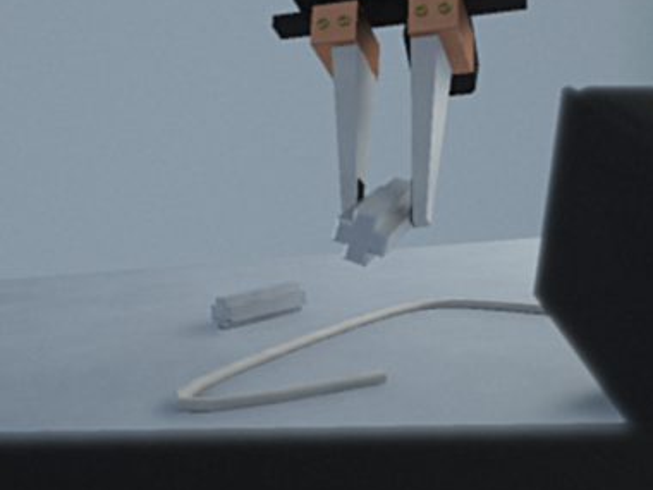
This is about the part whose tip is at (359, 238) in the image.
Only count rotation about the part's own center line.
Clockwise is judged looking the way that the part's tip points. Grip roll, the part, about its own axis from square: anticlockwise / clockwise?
Anticlockwise
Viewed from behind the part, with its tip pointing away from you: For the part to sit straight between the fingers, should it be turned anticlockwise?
No
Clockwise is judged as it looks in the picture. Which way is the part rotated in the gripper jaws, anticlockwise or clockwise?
Clockwise
